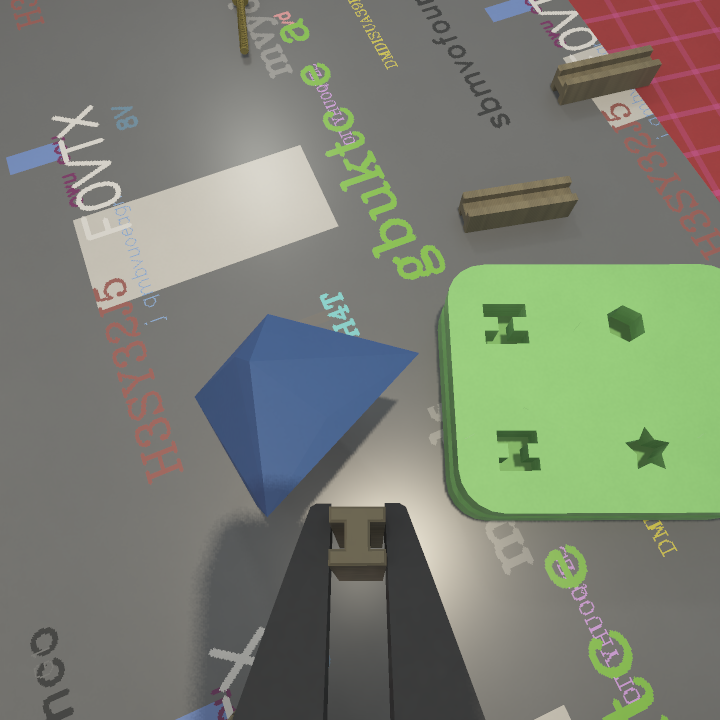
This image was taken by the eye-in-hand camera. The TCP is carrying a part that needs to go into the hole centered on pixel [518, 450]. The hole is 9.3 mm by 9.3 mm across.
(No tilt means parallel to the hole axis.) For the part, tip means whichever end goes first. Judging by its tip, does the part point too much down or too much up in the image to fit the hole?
down

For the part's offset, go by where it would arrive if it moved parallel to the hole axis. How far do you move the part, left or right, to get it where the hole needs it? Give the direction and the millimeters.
36 mm right

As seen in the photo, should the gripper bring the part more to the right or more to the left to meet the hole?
It should bring it more to the right.

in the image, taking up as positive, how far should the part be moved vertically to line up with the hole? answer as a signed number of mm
+23 mm

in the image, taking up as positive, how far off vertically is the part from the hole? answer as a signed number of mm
-23 mm
